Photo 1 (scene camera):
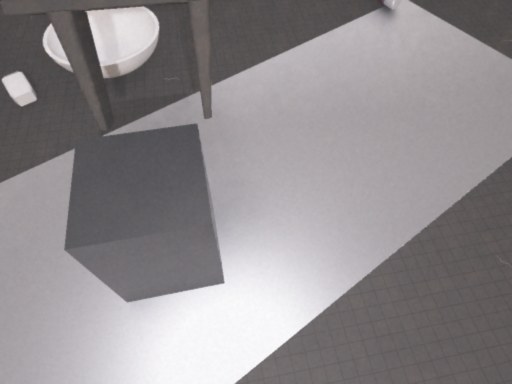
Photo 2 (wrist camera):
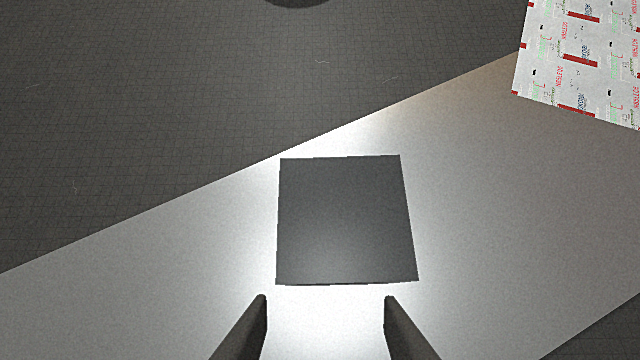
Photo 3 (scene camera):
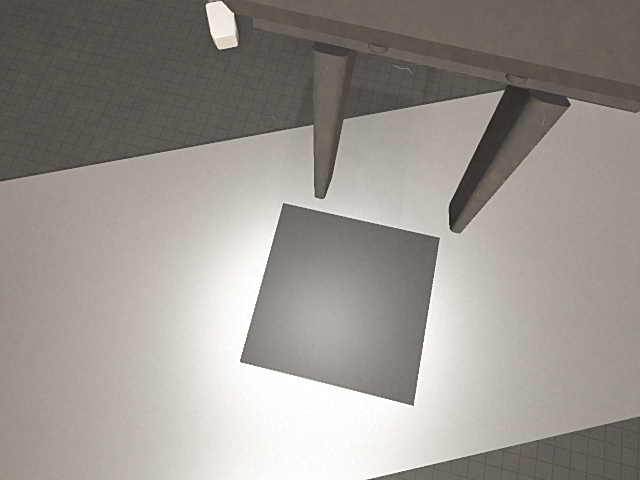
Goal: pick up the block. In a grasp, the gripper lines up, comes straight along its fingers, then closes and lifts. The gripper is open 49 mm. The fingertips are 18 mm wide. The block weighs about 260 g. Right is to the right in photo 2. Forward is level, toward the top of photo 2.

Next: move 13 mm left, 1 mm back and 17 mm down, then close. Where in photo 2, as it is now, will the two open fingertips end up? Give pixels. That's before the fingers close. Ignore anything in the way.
(246, 311) and (348, 312)

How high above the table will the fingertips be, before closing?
59 mm

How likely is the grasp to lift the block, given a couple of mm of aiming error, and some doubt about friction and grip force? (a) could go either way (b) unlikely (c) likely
b

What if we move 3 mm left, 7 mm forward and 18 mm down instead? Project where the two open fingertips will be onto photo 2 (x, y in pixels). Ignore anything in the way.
(270, 293) and (369, 294)

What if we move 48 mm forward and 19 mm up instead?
(266, 190) and (382, 190)
